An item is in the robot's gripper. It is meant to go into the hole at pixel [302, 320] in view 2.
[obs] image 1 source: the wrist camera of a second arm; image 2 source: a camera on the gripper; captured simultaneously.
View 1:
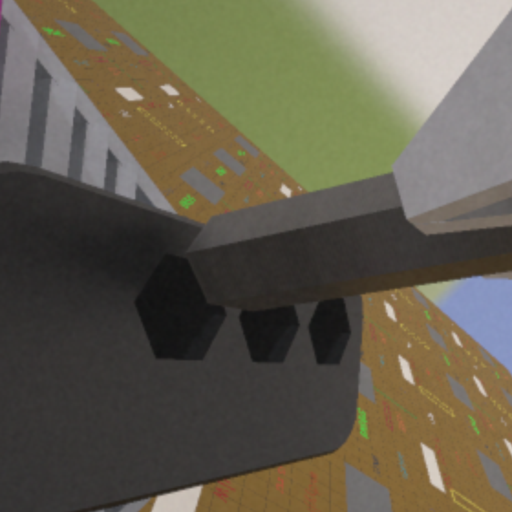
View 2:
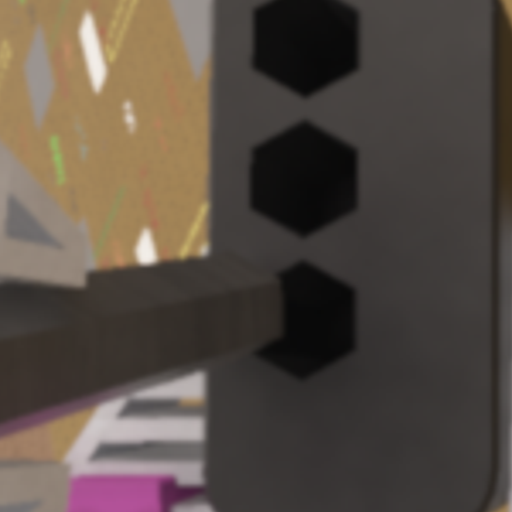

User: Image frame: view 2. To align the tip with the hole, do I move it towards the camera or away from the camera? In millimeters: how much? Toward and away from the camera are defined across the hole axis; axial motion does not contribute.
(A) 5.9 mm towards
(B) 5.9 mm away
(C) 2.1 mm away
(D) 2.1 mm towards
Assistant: A
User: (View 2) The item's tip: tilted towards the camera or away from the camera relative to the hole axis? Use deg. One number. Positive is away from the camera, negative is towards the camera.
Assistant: -4
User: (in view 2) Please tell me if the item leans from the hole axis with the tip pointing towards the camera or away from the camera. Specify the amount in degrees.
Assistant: 4° towards
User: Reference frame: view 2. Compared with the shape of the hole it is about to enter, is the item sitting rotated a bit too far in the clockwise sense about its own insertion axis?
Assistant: Yes
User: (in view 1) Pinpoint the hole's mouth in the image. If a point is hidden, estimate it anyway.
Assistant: (184, 309)
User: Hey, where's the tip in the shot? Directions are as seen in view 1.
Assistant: (232, 265)
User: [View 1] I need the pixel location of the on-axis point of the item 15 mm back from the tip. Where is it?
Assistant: (328, 246)
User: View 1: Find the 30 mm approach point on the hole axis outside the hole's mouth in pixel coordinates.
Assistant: (416, 316)
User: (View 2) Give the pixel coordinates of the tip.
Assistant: (234, 305)
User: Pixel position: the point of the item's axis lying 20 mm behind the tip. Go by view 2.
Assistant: (121, 332)
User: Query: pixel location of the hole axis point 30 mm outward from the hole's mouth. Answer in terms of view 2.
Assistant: (185, 295)
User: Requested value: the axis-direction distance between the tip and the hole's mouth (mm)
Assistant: 5.0
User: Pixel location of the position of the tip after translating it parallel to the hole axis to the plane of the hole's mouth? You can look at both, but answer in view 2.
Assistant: (251, 309)
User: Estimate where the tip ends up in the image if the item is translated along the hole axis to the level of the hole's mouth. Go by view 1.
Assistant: (196, 264)
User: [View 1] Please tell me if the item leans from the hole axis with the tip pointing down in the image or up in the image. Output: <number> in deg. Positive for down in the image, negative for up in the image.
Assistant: 8
